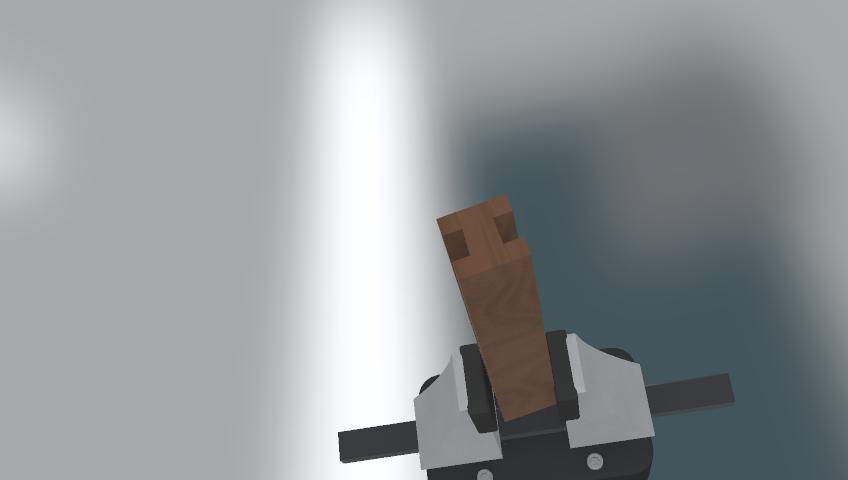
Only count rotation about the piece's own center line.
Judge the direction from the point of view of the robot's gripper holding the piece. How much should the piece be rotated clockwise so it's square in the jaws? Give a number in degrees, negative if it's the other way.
-12
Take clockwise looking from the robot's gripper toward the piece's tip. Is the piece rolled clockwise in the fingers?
yes
